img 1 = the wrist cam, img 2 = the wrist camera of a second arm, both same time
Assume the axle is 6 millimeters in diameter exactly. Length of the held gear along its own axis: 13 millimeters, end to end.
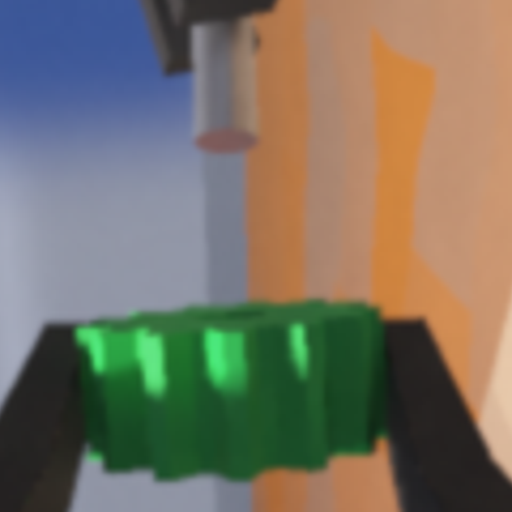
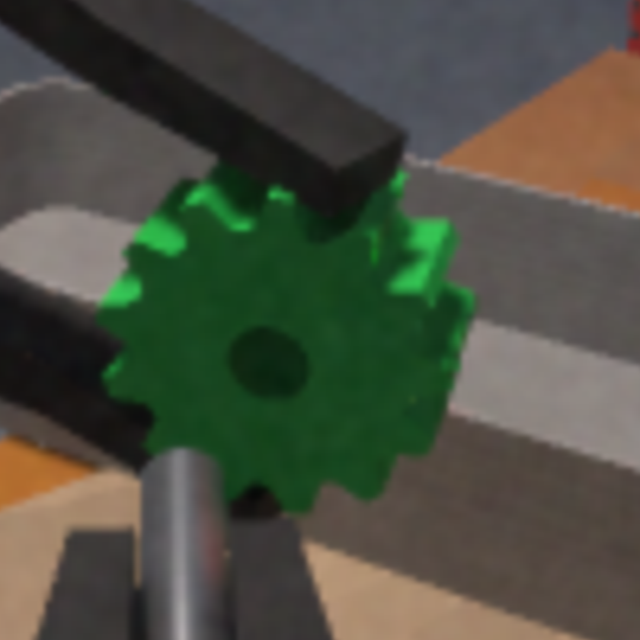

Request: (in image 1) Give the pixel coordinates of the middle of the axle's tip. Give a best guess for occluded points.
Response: [226, 141]
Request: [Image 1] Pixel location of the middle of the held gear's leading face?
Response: [229, 315]
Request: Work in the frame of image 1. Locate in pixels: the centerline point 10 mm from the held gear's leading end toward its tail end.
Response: [236, 418]
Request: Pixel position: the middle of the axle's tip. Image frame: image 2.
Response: [182, 481]
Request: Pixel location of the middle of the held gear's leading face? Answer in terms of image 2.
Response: [268, 364]
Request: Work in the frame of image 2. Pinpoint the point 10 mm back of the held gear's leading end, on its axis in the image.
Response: [299, 306]
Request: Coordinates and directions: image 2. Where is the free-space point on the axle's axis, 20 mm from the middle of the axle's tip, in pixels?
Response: [178, 320]
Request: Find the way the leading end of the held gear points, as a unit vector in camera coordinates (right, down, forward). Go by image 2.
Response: [-0.34, 0.47, -0.82]
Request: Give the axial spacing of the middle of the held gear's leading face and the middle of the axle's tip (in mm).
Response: 15.0
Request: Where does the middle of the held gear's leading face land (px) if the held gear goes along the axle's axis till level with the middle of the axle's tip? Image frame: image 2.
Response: [280, 489]
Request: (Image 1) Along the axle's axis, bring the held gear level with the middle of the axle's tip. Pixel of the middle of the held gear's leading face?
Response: [225, 169]
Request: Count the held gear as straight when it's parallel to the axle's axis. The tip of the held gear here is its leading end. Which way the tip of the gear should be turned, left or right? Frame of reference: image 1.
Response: It should be turned to the right.
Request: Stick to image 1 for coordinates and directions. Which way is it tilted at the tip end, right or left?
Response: left
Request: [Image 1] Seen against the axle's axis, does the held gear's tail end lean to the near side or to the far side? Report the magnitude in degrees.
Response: 19.5° to the far side
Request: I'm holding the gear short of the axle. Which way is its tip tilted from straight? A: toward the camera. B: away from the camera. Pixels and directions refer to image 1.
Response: A
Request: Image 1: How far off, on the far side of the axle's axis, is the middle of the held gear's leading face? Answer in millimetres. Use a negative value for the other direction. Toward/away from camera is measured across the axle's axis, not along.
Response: +7.1
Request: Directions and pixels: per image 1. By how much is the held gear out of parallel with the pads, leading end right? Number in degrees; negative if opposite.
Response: -3.0
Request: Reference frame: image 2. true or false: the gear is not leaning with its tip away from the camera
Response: true
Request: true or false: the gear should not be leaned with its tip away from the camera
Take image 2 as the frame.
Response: false
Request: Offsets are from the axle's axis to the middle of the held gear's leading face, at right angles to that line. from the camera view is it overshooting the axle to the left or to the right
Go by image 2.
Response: to the right
